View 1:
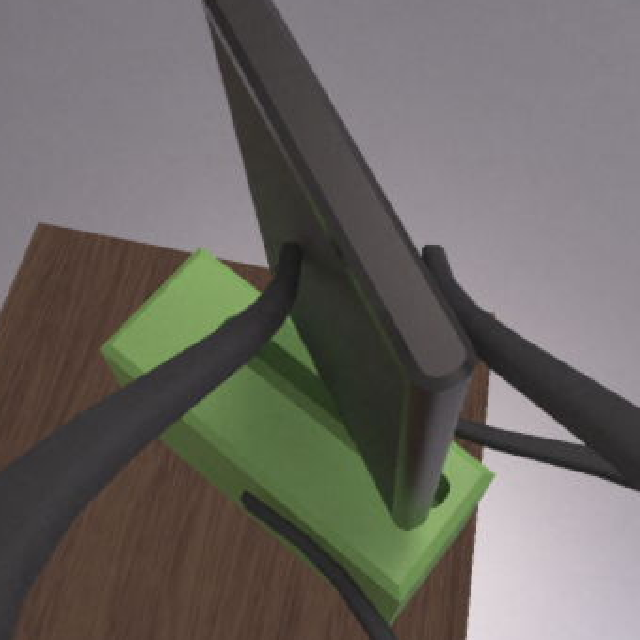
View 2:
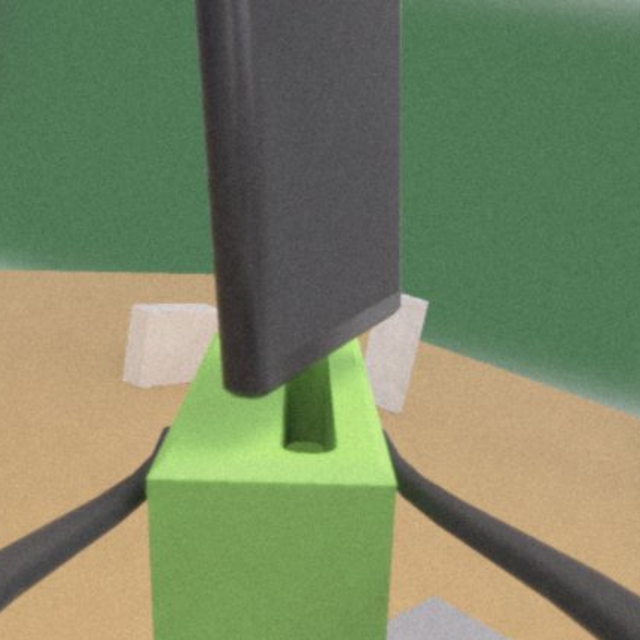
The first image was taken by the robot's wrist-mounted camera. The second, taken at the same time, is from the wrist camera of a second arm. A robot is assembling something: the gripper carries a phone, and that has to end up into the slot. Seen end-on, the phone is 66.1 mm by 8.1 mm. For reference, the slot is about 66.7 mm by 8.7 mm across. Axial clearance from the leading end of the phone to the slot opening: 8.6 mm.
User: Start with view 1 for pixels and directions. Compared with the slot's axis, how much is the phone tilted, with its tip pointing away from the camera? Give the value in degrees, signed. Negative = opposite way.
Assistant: 3
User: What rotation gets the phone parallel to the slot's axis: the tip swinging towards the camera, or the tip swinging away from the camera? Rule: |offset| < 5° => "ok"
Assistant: ok
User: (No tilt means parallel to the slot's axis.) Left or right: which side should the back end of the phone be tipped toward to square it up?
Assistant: Right
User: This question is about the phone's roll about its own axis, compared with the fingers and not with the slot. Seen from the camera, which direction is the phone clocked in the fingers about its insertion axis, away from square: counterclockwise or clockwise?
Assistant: counterclockwise
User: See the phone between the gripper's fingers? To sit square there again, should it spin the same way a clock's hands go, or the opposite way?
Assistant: It should spin the same way as a clock's hands, by 28°.
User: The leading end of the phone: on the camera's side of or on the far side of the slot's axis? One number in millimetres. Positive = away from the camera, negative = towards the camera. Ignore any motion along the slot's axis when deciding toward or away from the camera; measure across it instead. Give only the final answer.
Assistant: 1.0
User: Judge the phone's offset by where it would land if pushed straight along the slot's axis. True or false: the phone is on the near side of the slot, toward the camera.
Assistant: False
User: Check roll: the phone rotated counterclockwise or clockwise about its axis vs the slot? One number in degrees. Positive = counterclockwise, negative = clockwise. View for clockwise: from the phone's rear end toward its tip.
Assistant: -24
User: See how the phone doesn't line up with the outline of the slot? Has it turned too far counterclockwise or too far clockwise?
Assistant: clockwise
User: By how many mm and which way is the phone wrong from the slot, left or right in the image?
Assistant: 4.1 mm right
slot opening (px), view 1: (329, 407)
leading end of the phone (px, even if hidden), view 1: (347, 392)
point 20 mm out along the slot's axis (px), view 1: (329, 379)
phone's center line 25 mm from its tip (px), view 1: (344, 359)
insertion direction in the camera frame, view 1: [-0.02, 0.45, 0.89]
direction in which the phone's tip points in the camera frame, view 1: [0.03, 0.41, 0.91]
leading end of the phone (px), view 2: (327, 346)
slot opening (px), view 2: (308, 387)
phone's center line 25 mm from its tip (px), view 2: (322, 204)
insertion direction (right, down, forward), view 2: [-0.01, 0.95, 0.32]
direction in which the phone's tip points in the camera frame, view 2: [0.05, 0.95, 0.32]
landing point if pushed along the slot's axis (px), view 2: (325, 392)
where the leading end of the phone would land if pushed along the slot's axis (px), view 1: (346, 404)
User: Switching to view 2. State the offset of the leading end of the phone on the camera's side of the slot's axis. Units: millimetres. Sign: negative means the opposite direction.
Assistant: 2.5
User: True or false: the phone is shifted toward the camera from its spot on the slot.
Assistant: True
